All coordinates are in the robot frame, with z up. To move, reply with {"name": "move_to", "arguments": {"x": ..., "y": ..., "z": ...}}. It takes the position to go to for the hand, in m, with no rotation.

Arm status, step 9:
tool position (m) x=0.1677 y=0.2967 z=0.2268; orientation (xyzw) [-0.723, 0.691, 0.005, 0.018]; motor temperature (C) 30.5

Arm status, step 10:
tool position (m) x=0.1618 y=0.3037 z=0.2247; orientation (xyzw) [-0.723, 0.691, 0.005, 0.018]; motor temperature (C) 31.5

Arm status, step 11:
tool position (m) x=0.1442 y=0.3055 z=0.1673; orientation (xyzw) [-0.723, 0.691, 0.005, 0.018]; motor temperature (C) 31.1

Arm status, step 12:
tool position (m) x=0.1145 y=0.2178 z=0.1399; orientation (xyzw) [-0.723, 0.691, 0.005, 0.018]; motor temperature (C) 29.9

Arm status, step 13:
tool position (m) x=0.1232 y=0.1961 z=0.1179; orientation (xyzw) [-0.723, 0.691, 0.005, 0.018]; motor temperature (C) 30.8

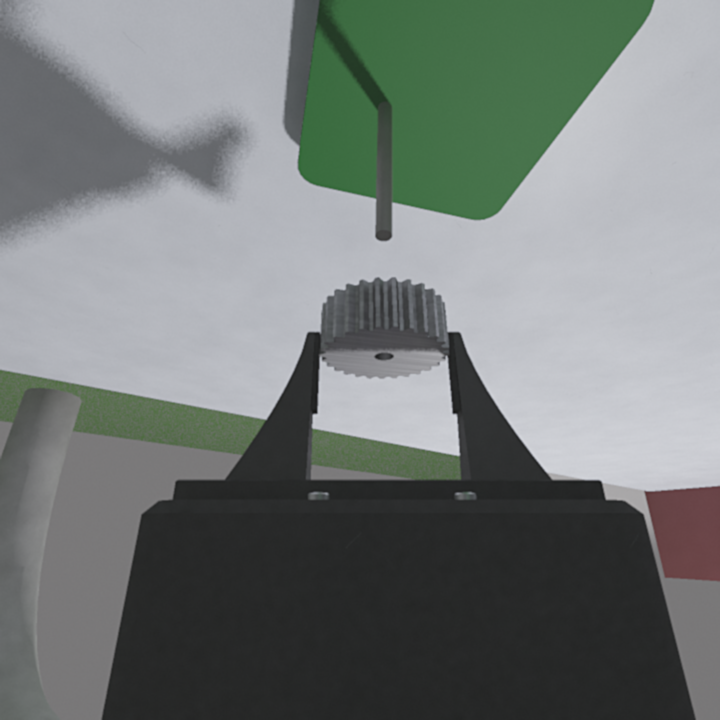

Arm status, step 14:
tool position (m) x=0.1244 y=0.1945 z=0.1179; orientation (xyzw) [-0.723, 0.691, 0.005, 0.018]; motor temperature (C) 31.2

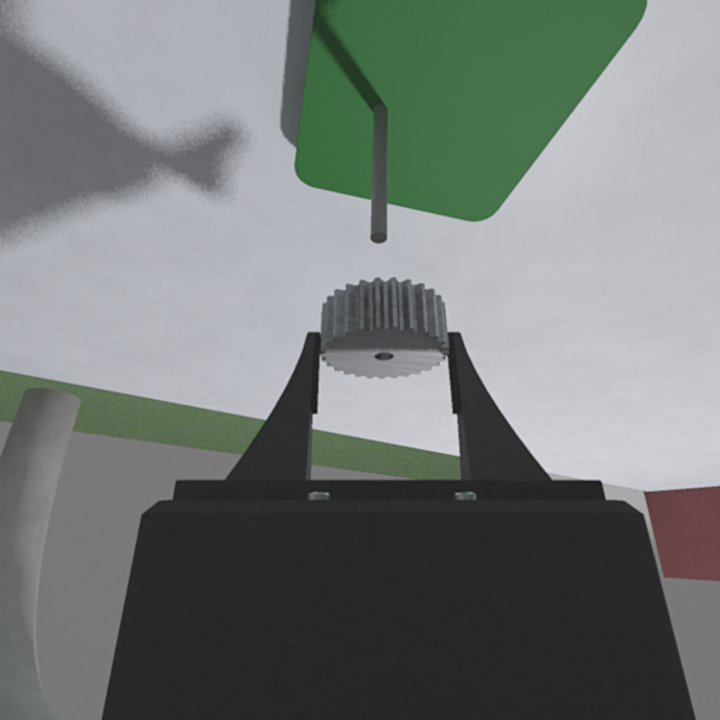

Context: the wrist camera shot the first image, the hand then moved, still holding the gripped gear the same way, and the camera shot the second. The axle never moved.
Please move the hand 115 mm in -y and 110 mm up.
{"name": "move_to", "arguments": {"x": 0.1244, "y": 0.0795, "z": 0.2279}}
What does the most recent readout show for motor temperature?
31.2 C
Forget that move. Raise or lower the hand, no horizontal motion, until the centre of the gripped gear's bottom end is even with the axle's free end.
{"name": "move_to", "arguments": {"x": 0.1244, "y": 0.1945, "z": 0.0908}}
